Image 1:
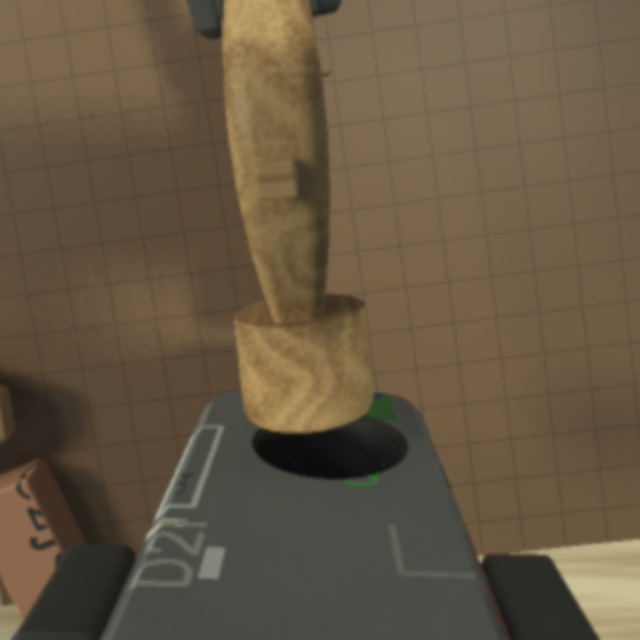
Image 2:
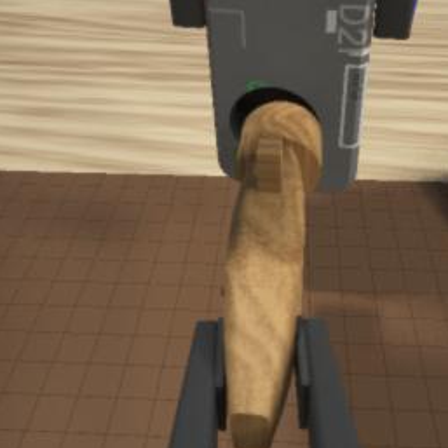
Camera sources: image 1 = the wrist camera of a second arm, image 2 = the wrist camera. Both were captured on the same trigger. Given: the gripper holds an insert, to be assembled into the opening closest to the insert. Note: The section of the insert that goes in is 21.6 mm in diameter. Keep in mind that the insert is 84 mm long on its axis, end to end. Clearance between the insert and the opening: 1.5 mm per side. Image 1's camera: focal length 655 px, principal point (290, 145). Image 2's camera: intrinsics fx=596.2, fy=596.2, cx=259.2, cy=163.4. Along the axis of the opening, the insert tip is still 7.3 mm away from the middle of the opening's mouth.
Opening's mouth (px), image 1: (329, 441)
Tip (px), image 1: (308, 405)
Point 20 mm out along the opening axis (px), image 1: (329, 323)
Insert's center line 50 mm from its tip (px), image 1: (279, 105)
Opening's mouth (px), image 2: (274, 126)
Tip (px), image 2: (282, 133)
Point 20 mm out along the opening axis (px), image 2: (260, 171)
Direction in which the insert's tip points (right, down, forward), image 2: [0.09, -0.64, 0.76]
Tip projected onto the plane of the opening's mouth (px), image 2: (286, 117)
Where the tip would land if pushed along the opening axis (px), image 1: (308, 449)
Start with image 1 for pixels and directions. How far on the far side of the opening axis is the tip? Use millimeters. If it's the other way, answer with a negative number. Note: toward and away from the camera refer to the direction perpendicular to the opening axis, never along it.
-3.4
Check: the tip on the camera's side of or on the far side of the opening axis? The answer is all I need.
Camera's side
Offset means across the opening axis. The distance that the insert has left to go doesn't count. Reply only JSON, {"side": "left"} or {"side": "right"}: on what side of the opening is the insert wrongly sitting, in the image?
{"side": "left"}
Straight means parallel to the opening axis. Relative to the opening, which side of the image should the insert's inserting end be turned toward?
Left
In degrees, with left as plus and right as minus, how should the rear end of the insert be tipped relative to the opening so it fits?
-6°
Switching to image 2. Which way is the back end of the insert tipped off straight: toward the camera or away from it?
The back end is tipped toward the camera.
